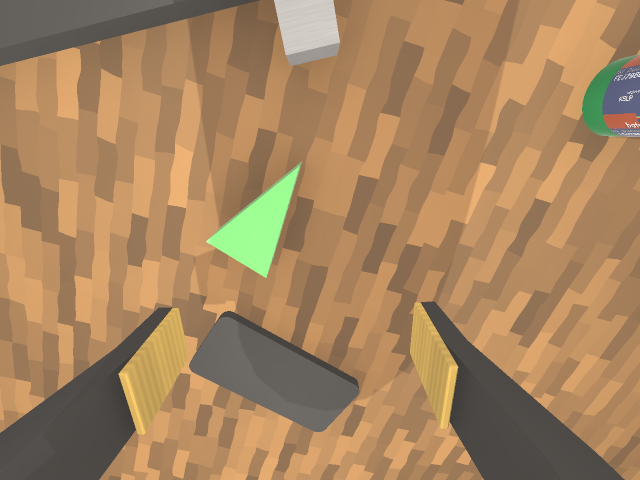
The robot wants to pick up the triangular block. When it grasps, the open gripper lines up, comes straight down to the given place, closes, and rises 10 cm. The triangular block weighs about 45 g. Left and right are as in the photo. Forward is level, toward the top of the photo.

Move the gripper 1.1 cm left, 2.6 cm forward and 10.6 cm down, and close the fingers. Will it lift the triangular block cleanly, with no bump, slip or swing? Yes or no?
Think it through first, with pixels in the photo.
Open fingertips: (227, 203) and (355, 200)
Their height above the table: 1.1 cm
Way in: clear.
The fingers overlap it by 1.9 cm from their tips.
Width at the pads: 3.4 cm
Once gripped, the pads press on it about 15° from head-on.
Weight: about 45 g
Center of mass: (260, 224), 1.4 cm horizontally from the middle of where it's gripped
The pads can hold that.
Answer: Yes
